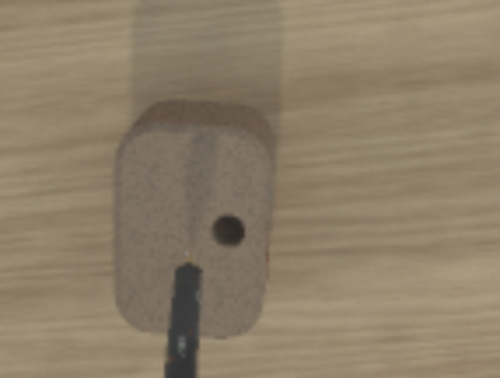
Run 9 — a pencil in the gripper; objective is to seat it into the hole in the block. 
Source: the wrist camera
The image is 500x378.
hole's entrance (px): (228, 231)
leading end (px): (190, 250)
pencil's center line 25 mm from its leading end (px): (187, 288)
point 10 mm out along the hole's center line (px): (225, 243)
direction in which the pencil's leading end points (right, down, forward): [0.03, -0.39, 0.92]
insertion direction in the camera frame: [0.11, -0.35, 0.93]

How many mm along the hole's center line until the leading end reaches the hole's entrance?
Hard to tell from this far: probably 0 to 12 mm. A closer look would settle it.
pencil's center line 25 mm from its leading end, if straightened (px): (179, 284)
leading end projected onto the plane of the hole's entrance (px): (190, 250)

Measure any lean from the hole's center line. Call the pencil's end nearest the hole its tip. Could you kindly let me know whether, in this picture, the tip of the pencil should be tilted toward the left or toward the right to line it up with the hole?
The tip should be tilted toward the right.

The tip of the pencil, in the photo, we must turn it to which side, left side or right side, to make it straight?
right

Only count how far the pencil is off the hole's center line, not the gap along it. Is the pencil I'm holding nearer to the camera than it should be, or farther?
It's farther than it should be.

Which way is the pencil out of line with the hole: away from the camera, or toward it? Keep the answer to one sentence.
It is out of line away from the camera.

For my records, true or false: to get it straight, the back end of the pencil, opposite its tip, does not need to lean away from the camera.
True

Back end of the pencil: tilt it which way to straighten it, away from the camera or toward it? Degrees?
Toward the camera, 2°
